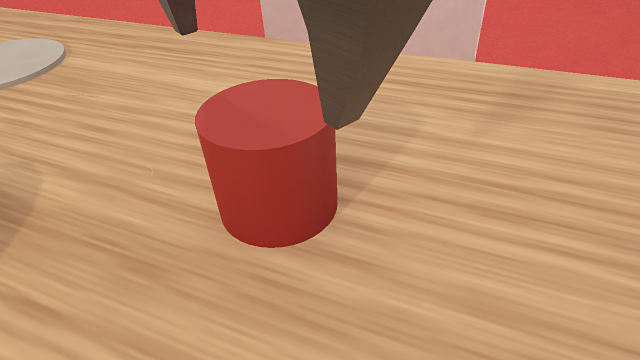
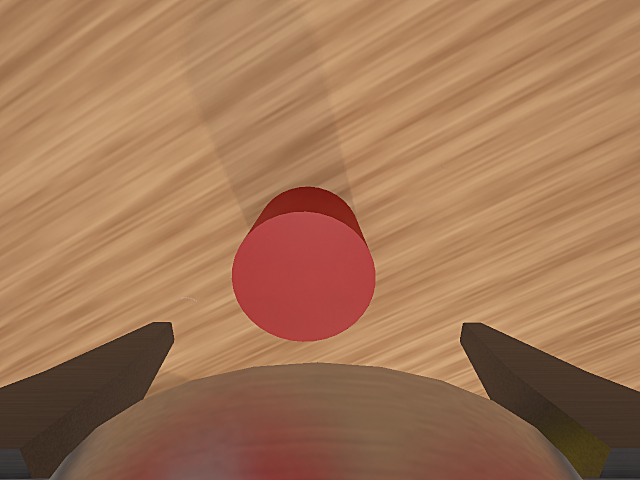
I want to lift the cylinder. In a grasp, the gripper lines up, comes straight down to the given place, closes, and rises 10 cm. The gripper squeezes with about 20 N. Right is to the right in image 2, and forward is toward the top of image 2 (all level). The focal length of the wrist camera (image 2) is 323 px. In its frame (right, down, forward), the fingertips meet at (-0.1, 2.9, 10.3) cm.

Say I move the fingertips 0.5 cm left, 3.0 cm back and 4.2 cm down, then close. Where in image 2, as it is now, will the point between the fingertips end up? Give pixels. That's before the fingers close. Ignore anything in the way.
(308, 332)

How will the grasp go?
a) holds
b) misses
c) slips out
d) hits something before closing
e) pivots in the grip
b

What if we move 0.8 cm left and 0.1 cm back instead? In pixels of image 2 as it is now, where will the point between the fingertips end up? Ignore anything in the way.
(291, 333)

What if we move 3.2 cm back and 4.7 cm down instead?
(317, 329)

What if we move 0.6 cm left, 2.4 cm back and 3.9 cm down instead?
(304, 325)

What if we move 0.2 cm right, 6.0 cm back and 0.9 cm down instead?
(322, 443)

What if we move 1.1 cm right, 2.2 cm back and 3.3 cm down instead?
(344, 329)

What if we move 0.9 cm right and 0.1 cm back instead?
(345, 335)

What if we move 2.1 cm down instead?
(317, 298)
